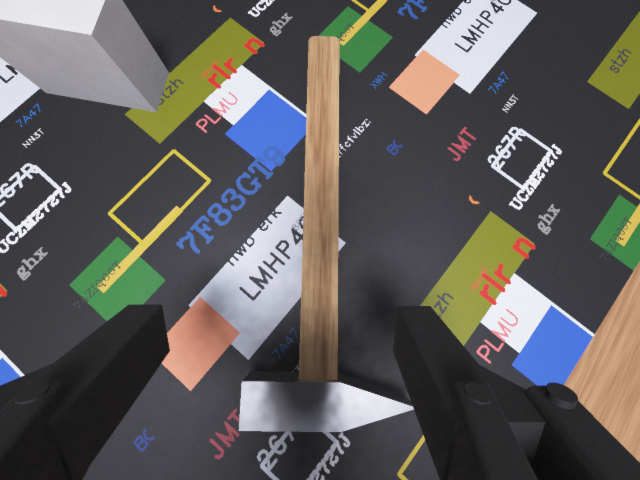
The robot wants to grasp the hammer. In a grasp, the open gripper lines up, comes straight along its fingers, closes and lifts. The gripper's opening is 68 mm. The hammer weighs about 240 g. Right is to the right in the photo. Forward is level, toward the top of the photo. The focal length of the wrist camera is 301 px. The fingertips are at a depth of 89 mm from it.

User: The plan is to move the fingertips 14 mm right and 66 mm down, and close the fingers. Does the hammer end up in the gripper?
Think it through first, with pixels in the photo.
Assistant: Open fingertips: (255, 316) and (387, 316)
Their height above the table: 11 mm
Way in: clear.
The fingers overlap it by 10 mm from their tips.
Width at the pads: 18 mm
Once gripped, the pads press on it head-on.
Weight: about 240 g
Center of mass: (313, 367)
The pads can hold that.
Answer: Yes

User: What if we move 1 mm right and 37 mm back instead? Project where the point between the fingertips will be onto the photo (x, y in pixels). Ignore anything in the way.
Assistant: (282, 468)

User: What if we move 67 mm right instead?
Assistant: (503, 329)

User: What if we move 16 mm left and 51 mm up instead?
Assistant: (118, 366)

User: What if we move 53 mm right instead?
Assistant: (458, 329)

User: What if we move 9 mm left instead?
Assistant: (251, 329)

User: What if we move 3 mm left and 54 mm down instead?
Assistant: (287, 318)
